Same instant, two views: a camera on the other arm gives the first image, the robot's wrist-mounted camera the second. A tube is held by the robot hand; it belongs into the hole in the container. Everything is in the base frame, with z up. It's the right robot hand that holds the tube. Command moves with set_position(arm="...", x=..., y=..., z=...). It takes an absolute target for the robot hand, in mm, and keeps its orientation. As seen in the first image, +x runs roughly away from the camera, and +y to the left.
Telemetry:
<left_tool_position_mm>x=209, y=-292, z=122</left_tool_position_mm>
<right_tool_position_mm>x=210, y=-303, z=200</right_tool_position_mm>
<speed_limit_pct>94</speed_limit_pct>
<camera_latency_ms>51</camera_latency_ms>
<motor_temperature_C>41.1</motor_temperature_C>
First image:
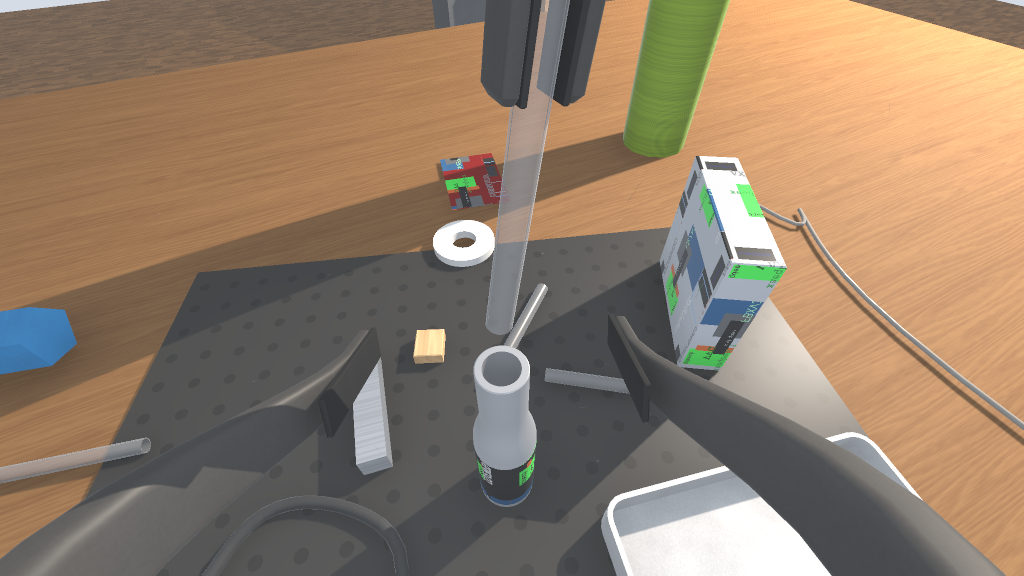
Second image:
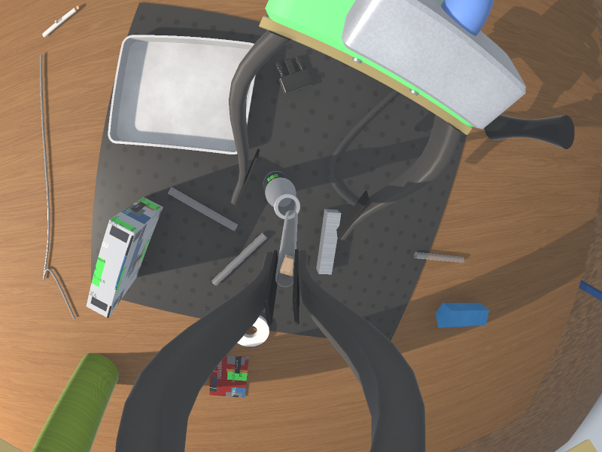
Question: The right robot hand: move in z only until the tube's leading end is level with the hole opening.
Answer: set_position(arm="right", x=210, y=-303, z=176)
